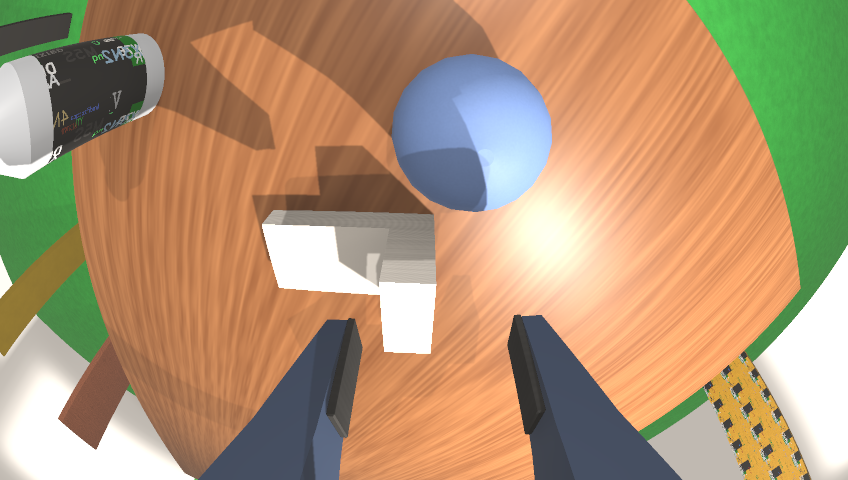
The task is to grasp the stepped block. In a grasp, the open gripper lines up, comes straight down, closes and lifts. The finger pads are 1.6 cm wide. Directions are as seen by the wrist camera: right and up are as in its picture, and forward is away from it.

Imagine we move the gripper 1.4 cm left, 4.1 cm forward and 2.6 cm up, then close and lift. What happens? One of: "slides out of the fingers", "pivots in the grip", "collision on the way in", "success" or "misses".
success
